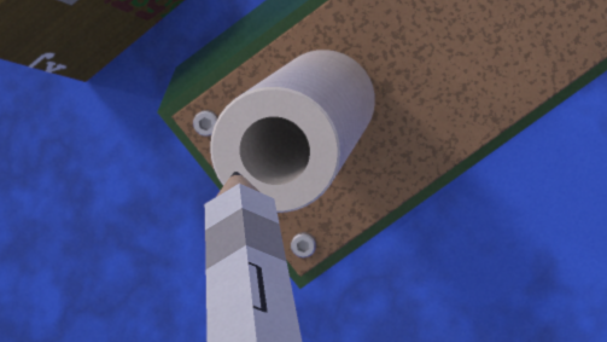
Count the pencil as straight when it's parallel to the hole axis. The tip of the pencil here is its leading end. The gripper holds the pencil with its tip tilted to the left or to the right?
The tip is tilted to the left.
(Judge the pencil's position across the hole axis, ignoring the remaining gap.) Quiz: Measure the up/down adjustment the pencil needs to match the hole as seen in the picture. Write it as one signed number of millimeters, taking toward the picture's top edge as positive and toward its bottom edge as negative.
+2 mm
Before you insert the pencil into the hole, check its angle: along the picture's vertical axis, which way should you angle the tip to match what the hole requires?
Down
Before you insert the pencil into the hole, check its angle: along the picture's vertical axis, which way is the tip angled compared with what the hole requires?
Up
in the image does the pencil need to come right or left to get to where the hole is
right
